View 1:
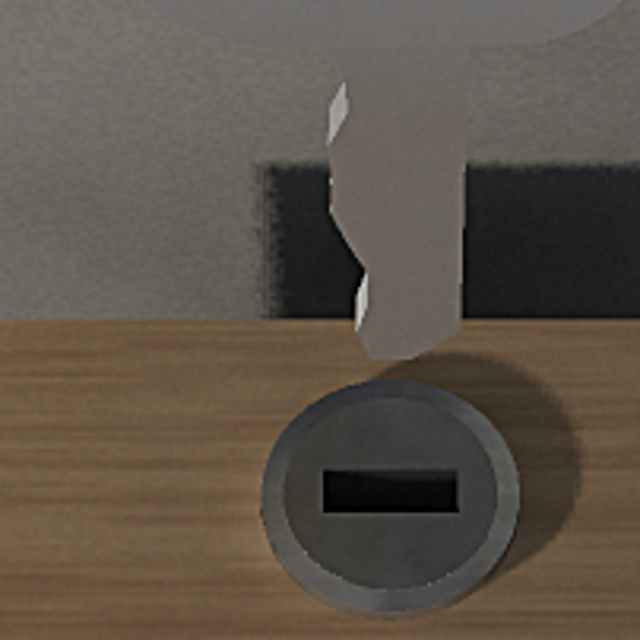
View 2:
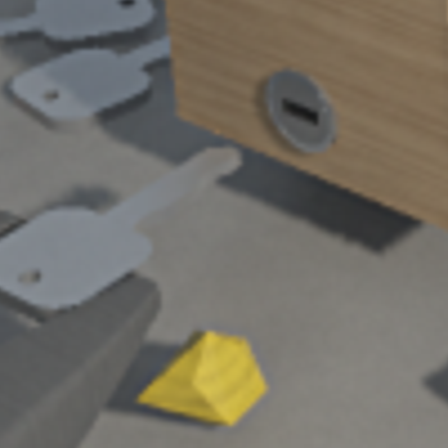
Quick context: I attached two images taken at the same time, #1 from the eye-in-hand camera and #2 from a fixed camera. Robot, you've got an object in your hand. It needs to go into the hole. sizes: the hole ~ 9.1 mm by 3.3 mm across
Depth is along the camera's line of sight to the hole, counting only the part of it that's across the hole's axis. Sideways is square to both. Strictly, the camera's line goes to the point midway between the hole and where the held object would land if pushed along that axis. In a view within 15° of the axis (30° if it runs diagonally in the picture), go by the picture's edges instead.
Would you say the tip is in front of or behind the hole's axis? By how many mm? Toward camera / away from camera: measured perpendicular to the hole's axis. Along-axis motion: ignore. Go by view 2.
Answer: behind, 0.2 mm
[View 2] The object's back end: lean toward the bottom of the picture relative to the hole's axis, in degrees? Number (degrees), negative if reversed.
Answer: 0
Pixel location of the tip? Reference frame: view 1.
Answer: (391, 340)
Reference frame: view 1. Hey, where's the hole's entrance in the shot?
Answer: (390, 491)
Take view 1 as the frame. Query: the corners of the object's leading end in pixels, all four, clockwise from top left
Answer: (370, 322), (411, 322), (411, 359), (370, 359)
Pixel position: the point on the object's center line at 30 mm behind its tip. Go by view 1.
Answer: (388, 23)
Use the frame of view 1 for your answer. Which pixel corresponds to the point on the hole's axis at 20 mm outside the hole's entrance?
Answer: (391, 324)
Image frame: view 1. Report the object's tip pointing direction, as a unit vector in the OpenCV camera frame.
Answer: [0.01, 0.67, 0.74]
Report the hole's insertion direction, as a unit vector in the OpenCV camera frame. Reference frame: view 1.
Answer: [0.00, 0.67, 0.74]
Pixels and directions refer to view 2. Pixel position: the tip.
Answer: (235, 154)
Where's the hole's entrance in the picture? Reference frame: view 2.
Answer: (300, 111)
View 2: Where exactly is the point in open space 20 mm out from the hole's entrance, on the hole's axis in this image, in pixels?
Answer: (227, 158)
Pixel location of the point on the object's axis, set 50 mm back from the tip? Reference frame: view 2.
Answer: (34, 284)
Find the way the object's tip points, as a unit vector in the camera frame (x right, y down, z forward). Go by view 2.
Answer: [0.62, -0.42, 0.66]
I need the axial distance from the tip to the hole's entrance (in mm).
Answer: 17.9 mm
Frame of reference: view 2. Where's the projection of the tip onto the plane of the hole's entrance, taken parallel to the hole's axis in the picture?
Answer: (300, 112)
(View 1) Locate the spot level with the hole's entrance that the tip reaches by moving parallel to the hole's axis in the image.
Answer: (390, 488)
